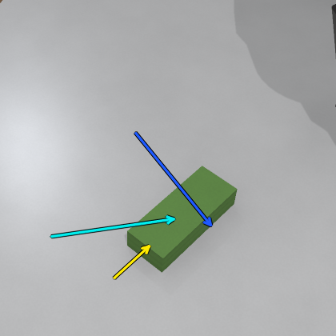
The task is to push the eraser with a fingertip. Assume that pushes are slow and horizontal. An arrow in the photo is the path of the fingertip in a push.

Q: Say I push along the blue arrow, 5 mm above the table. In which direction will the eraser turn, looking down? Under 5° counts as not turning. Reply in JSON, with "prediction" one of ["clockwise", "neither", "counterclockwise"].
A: {"prediction": "clockwise"}
